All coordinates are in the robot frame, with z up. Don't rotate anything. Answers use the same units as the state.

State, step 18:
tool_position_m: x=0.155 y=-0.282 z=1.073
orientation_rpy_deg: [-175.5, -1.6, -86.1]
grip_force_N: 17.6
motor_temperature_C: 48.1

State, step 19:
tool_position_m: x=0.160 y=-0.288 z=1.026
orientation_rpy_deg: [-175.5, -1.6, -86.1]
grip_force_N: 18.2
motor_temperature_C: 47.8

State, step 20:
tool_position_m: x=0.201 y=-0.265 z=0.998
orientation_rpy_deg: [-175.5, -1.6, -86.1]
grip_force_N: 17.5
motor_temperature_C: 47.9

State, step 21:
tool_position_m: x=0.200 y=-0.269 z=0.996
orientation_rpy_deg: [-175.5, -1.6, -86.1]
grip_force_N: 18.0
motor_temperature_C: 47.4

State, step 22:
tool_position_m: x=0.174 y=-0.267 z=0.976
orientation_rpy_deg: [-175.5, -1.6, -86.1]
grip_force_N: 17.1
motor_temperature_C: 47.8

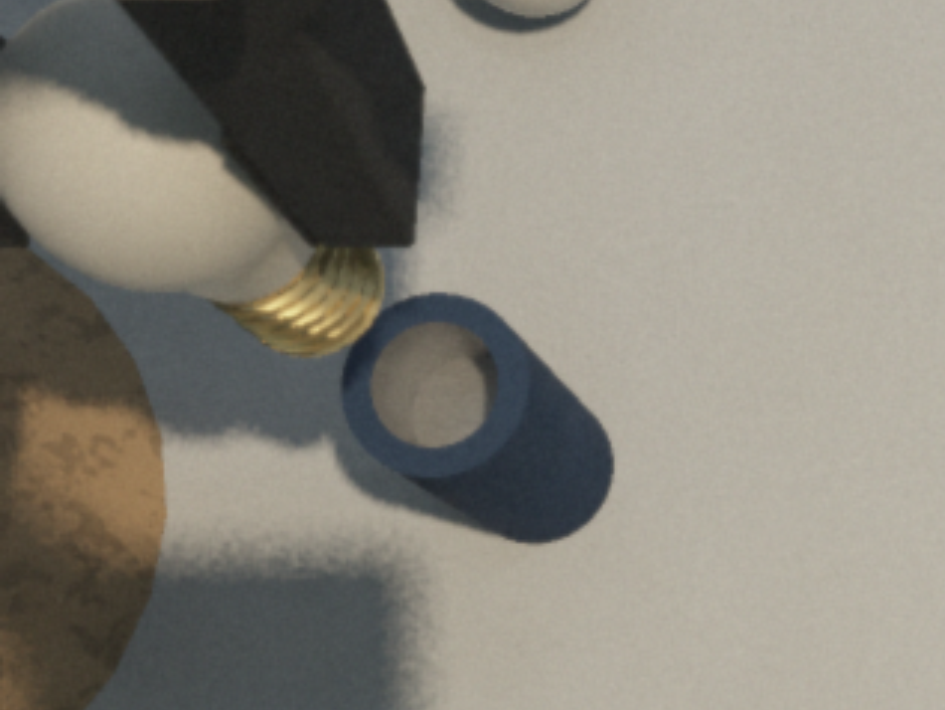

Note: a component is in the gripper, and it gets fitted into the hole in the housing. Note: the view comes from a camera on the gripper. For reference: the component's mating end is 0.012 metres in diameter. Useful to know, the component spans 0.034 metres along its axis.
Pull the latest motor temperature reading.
47.8 C
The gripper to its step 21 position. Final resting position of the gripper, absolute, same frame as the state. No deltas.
x=0.200 y=-0.269 z=0.996
